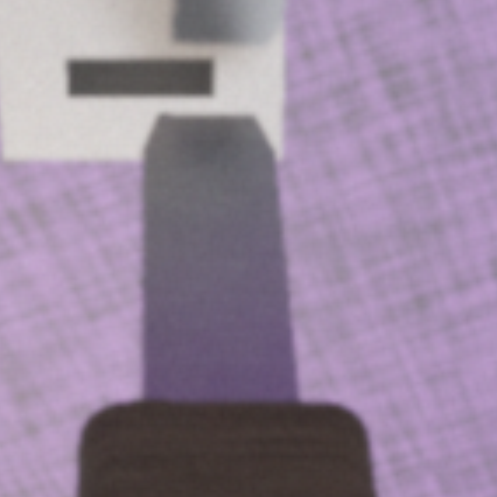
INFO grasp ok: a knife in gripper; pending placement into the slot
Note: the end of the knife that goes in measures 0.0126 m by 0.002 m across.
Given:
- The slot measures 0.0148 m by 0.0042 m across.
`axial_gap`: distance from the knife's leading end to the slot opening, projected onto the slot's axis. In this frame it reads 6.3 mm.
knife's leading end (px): (206, 117)
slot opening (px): (140, 77)
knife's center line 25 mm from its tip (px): (213, 258)
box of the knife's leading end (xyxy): [157, 112, 254, 123]
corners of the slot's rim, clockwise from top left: (64, 57), (214, 57), (214, 97), (67, 97)
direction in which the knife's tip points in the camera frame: [-0.04, -0.69, 0.73]
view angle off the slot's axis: 27 degrees
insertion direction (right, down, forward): [-0.01, -0.67, 0.74]
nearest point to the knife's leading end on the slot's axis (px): (138, 108)
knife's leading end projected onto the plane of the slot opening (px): (206, 87)
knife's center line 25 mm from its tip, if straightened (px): (205, 254)
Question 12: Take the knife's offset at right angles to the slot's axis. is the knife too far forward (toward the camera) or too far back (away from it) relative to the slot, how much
too far back, 0.7 mm
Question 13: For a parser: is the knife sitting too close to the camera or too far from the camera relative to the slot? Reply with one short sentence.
It is too far from the camera.
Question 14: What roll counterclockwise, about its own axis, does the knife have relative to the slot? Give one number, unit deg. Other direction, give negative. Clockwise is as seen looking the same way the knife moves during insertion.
-1
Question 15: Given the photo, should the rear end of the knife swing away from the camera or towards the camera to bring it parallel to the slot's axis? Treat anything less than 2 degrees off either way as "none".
none
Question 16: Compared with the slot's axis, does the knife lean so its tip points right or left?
left
